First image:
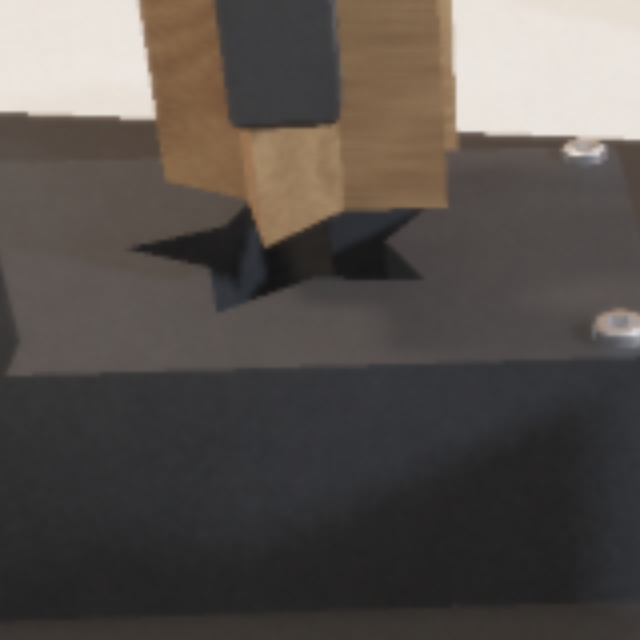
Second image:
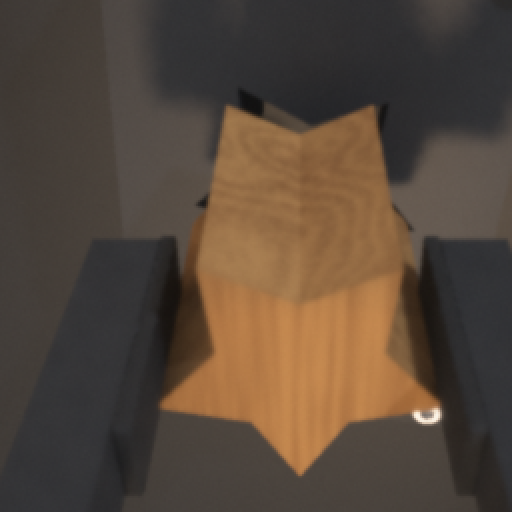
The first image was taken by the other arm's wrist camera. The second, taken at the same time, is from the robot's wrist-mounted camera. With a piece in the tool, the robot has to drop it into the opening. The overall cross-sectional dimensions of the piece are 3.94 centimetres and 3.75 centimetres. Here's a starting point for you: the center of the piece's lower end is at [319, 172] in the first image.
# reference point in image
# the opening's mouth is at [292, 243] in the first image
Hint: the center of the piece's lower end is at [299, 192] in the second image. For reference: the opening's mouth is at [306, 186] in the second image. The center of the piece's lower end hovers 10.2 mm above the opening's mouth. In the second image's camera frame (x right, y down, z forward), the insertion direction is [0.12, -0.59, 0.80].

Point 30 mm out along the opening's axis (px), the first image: [273, 30]
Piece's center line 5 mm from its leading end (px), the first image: [316, 139]
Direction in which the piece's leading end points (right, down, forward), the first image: [0.01, 0.84, 0.54]
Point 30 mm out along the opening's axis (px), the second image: [284, 277]
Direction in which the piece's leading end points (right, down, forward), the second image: [0.00, -0.60, 0.80]
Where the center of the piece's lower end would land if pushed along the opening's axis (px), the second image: [306, 166]
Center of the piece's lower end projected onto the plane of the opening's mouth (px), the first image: [325, 242]
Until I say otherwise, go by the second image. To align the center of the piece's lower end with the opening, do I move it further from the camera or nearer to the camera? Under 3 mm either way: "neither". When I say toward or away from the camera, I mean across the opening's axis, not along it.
Further
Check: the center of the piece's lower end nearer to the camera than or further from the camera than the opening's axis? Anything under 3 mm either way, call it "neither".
Nearer
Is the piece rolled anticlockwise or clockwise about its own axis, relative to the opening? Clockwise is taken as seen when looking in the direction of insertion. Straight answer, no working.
Anticlockwise
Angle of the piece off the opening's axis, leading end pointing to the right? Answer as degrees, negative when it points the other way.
-7
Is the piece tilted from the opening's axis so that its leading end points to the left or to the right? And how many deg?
Left, 7°
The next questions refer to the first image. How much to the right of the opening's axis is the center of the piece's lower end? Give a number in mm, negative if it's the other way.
+4.5
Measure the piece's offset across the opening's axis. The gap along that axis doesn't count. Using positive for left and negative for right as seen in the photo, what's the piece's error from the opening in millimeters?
-4.5 mm
